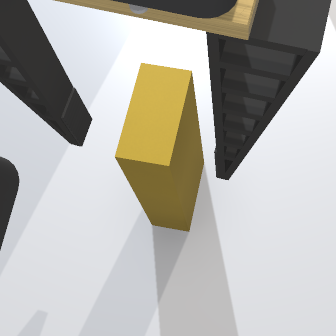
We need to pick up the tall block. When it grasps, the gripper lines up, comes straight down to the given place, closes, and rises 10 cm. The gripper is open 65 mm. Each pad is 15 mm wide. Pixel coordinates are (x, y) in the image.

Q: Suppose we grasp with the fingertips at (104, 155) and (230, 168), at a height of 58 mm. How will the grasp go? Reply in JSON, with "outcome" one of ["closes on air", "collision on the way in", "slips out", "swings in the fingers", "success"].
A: {"outcome": "success"}
